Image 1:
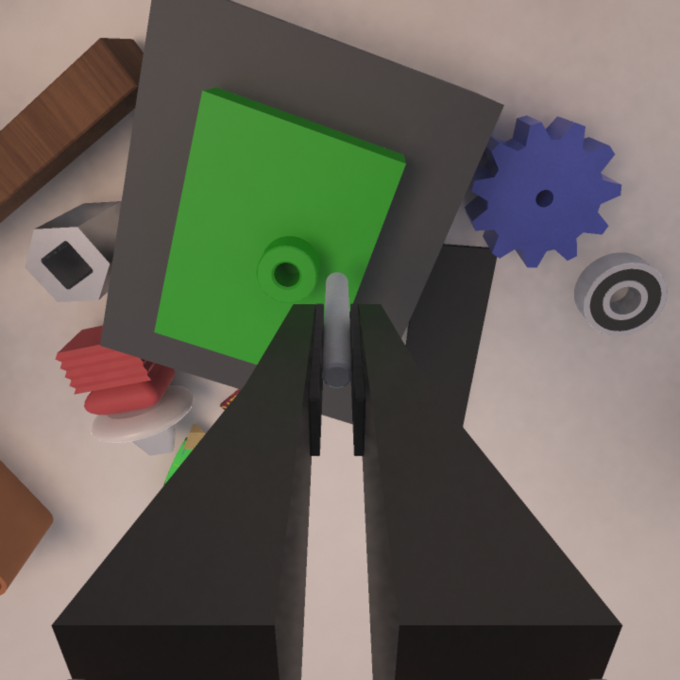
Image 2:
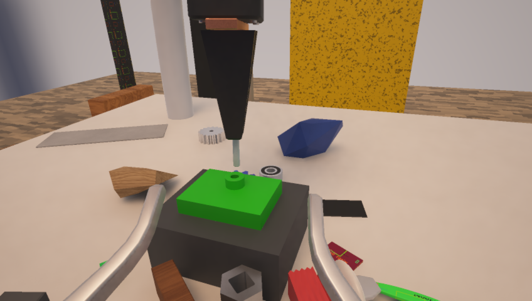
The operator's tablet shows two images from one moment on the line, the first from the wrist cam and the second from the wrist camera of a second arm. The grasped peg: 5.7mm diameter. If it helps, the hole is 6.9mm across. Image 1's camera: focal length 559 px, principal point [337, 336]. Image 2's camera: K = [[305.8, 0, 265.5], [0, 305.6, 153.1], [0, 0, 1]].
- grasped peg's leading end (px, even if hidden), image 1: [337, 281]
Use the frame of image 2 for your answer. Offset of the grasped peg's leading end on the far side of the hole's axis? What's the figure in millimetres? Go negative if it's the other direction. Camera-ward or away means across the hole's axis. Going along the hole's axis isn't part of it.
13.3
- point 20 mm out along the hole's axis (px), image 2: [233, 154]
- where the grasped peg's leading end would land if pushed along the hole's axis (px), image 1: [337, 278]
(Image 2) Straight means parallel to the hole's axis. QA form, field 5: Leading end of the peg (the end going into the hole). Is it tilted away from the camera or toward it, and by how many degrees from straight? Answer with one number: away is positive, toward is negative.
-3°
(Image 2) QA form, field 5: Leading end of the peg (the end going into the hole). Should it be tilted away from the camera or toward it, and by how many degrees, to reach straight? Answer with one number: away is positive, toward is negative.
3°
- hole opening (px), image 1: [286, 275]
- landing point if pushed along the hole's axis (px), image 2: [236, 168]
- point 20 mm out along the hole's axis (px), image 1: [274, 306]
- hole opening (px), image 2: [234, 176]
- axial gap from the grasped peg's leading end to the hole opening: 2.5 mm
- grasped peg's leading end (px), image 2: [236, 165]
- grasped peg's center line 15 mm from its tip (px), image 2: [236, 149]
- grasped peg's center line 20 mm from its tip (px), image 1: [337, 316]
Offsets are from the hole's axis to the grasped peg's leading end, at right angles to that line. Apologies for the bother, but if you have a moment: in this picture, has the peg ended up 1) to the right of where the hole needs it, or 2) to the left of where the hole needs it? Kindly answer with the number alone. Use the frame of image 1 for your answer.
1
